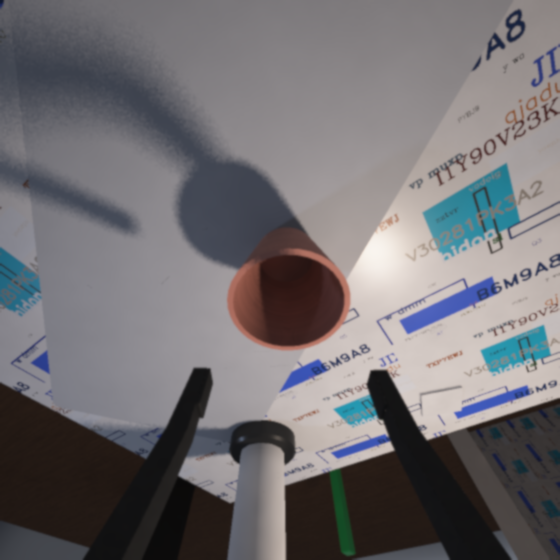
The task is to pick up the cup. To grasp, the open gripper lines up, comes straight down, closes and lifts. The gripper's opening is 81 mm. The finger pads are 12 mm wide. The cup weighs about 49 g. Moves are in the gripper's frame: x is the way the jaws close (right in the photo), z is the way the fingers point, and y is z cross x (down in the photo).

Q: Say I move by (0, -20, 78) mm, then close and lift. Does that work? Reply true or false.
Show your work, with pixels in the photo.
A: Open fingertips: (233, 271) and (341, 272)
Their height above the table: 27 mm
Way in: clear.
The fingers overlap it by 45 mm from their tips.
Width at the pads: 64 mm
Once gripped, the pads press on it about 10° from head-on.
Weight: about 49 g
Center of mass: (287, 275), 2 mm horizontally from the middle of where it's gripped
The pads can hold that.
Answer: true
